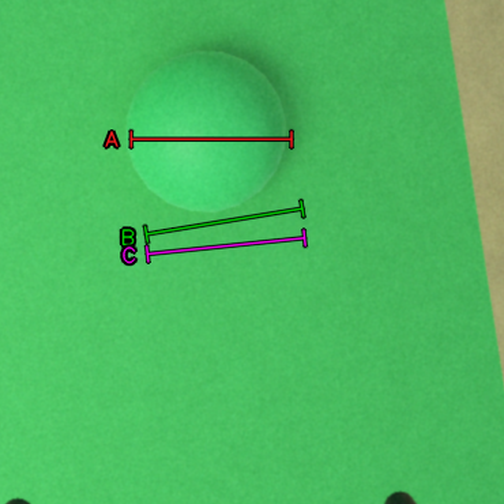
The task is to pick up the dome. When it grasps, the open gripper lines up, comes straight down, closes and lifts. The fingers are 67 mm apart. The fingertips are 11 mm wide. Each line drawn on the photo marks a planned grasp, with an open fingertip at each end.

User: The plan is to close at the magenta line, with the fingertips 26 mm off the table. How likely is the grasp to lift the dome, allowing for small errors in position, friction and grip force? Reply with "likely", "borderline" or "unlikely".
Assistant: unlikely
